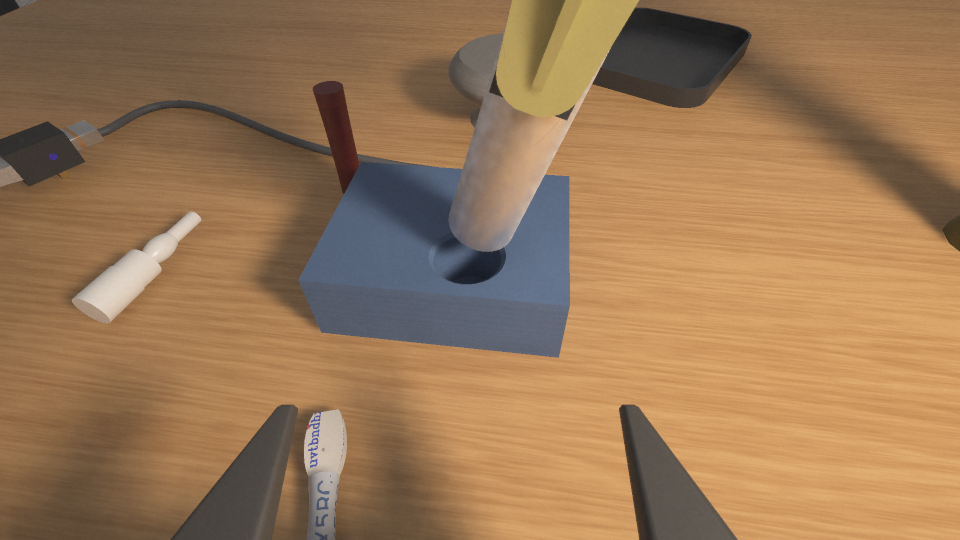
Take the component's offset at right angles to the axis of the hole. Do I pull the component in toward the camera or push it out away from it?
Pull it in toward the camera, 5.8 mm.
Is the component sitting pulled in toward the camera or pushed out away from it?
Pushed out away from the camera, 5.8 mm.
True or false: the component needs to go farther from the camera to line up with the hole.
False
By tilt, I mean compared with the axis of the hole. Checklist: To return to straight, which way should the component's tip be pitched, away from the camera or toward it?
The tip should be pitched 12° toward the camera.
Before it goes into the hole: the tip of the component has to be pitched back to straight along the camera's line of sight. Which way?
Toward the lens
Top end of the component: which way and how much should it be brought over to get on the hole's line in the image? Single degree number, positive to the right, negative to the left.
-14°
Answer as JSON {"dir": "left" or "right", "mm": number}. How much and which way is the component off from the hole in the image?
{"dir": "right", "mm": 6.3}
